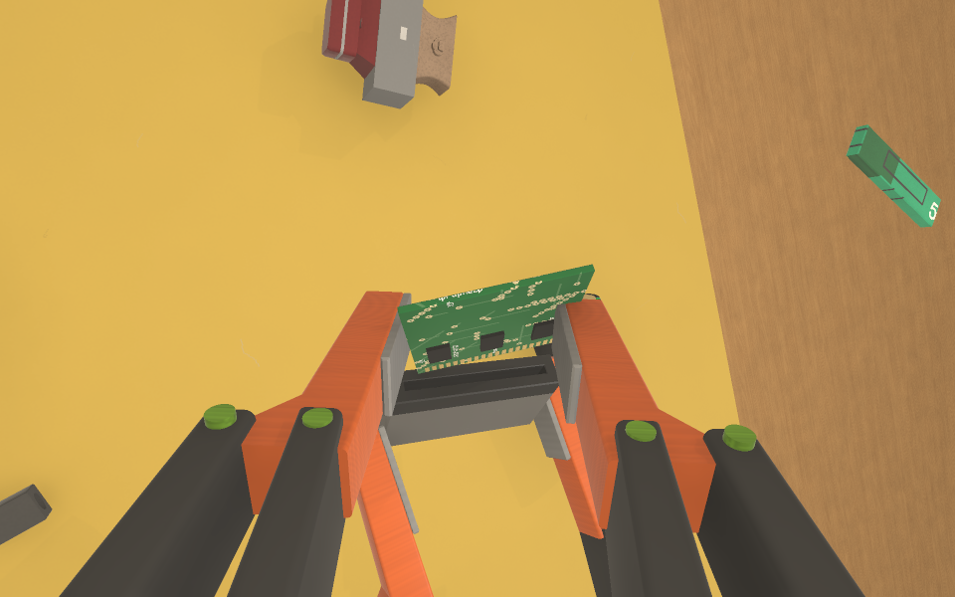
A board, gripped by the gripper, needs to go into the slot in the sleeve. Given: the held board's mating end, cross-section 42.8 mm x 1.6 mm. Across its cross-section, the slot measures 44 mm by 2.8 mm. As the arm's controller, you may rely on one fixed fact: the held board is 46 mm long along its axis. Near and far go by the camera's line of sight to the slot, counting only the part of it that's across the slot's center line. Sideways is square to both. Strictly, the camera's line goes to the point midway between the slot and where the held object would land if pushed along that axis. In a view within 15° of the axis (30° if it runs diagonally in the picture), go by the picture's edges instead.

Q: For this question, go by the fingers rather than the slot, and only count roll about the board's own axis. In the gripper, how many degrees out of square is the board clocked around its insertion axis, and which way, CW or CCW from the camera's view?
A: 16° CCW
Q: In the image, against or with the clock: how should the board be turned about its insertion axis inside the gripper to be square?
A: with the clock
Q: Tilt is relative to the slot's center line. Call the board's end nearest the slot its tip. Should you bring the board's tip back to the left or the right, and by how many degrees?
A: The left, 7°
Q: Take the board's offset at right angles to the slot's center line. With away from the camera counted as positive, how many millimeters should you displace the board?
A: -4.3 mm
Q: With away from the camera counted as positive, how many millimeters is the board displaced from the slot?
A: 4.3 mm
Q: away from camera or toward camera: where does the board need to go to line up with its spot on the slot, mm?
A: toward camera, 4.3 mm
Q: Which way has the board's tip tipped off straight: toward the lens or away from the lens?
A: Away from the lens, by 20°.
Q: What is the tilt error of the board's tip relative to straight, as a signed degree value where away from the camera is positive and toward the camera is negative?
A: +20°
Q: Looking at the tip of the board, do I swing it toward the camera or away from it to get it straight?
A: Toward
